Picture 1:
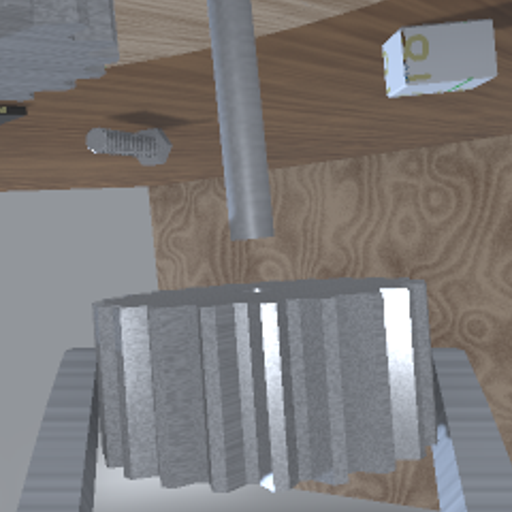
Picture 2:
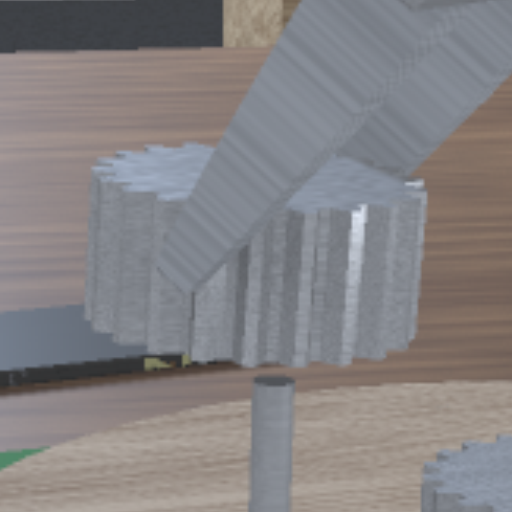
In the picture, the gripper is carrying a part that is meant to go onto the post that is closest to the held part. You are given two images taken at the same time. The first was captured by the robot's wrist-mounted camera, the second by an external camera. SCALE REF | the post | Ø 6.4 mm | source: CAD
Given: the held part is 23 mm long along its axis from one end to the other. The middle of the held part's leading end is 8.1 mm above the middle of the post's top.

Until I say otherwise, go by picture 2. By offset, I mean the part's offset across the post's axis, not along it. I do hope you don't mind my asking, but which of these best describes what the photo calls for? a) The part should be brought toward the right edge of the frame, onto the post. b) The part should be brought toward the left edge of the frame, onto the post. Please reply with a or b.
a

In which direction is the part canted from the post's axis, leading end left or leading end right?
Left

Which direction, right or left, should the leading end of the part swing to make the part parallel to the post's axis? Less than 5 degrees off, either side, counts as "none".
none

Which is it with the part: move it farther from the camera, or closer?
Move it closer to the camera, 1.4 mm.

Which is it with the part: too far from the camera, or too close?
Too far from the camera, 1.4 mm.
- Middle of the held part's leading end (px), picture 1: (257, 290)
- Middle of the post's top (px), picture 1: (252, 238)
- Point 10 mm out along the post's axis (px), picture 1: (259, 305)
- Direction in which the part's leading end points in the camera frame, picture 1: [-0.07, -1.00, 0.01]
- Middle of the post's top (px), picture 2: (273, 380)
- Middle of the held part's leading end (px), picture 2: (249, 325)
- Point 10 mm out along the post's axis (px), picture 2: (275, 316)
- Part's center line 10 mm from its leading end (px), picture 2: (253, 260)
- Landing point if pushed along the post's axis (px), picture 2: (247, 377)
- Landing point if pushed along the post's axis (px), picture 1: (251, 237)

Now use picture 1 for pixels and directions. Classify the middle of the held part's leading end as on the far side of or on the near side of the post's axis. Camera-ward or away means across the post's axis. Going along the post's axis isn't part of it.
Far side

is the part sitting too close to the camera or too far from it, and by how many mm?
too far from the camera, 4.2 mm

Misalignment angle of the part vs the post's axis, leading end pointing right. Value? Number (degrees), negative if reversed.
2
